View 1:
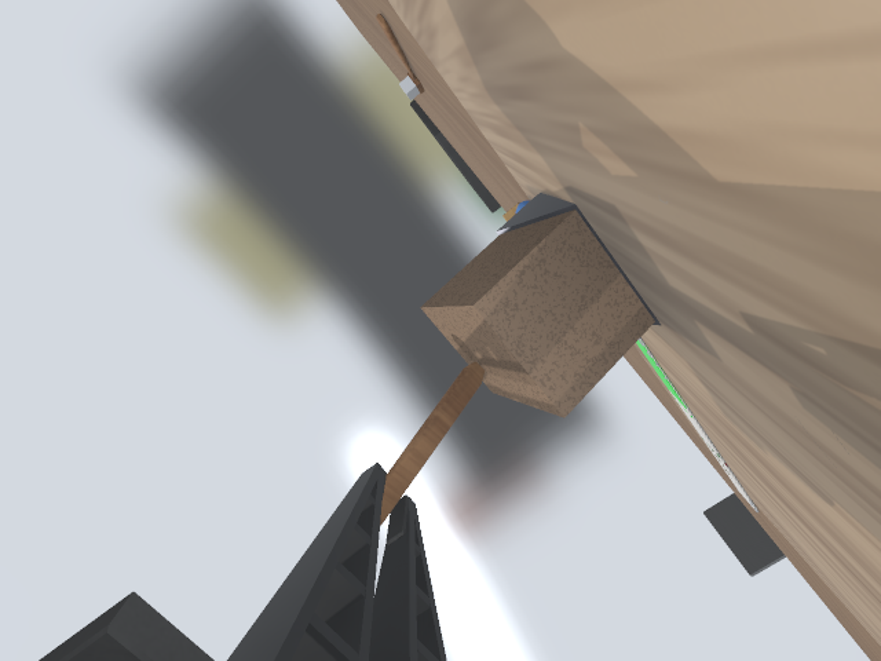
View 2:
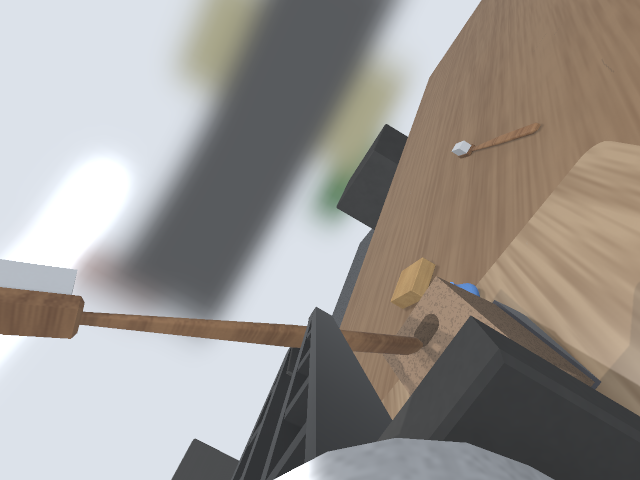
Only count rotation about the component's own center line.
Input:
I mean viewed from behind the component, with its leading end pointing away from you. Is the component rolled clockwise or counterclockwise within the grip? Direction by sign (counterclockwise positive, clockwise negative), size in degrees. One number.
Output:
-16

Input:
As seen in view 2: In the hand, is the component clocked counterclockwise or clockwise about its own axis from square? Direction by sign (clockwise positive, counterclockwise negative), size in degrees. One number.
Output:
+16

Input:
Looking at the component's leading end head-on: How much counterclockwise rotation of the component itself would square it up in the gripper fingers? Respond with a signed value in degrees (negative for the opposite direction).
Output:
-16
